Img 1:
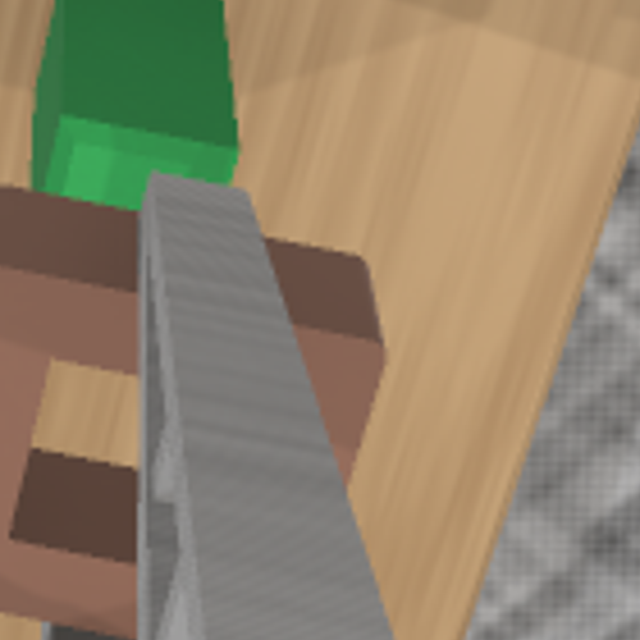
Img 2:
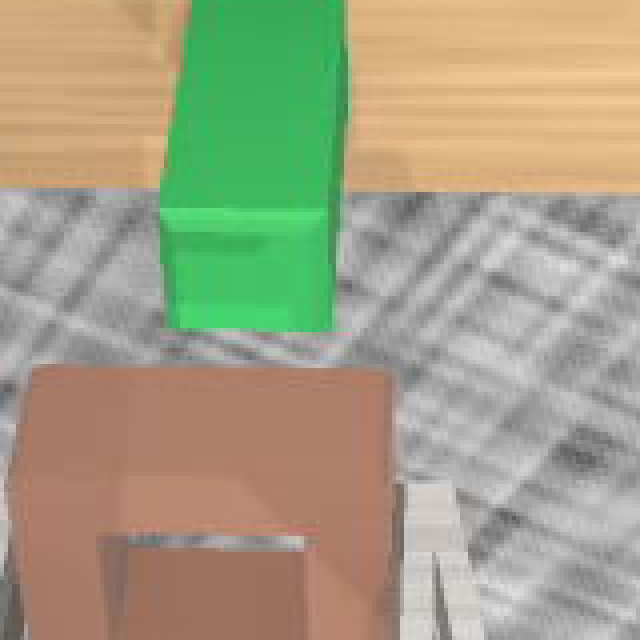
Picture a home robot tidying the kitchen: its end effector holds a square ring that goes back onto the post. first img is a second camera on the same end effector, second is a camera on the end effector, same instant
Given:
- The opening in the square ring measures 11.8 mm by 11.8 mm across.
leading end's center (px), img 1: (135, 378)

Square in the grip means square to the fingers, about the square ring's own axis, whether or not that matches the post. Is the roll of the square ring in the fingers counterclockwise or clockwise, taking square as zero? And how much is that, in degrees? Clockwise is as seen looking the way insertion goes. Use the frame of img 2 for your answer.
0.0°

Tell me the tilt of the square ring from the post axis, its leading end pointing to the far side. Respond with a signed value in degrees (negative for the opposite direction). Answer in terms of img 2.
0.0
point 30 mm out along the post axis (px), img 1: (140, 521)

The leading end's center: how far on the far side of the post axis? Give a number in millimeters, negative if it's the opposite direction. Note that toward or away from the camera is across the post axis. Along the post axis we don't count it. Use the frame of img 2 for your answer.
0.0
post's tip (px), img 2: (243, 282)
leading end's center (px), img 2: (219, 485)
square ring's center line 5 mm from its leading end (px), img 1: (137, 432)
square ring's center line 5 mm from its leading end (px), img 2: (212, 551)
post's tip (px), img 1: (131, 218)
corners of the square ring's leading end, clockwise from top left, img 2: (26, 360), (393, 364), (397, 601), (59, 597)
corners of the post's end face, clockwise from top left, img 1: (75, 142), (219, 171), (186, 293), (46, 265)
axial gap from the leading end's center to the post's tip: 17.4 mm
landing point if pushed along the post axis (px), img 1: (131, 218)
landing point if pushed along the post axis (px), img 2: (243, 282)
